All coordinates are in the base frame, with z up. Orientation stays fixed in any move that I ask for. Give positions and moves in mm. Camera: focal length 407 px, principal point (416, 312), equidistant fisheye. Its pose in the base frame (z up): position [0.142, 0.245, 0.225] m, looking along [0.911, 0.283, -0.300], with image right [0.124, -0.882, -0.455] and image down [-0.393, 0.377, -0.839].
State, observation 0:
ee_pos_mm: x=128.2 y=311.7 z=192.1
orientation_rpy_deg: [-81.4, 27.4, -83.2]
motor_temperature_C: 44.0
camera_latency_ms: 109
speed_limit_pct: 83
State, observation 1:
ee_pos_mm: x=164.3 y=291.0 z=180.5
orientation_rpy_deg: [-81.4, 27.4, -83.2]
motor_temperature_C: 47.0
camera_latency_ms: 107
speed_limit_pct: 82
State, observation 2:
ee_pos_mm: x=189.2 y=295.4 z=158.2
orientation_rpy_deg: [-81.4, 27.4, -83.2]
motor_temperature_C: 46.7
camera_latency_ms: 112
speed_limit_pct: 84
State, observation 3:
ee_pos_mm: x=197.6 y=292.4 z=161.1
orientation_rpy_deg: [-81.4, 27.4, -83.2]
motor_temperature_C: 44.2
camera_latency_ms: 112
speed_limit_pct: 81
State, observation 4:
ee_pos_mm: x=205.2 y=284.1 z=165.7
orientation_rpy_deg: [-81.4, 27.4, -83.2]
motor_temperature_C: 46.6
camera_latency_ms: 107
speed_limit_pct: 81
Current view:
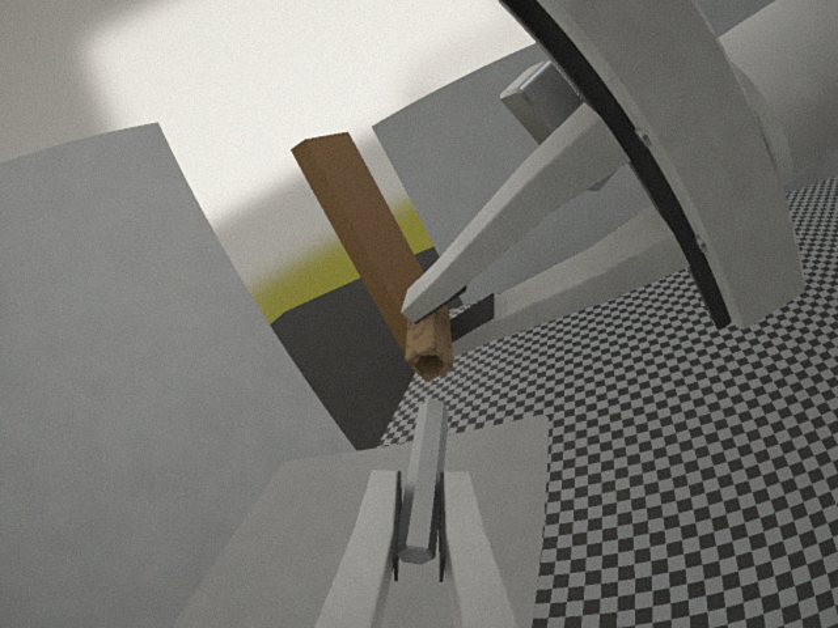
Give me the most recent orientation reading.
[-81.4, 27.4, -83.2]
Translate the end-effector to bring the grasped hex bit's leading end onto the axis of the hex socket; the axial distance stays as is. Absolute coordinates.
x=204.2 y=283.2 z=169.9
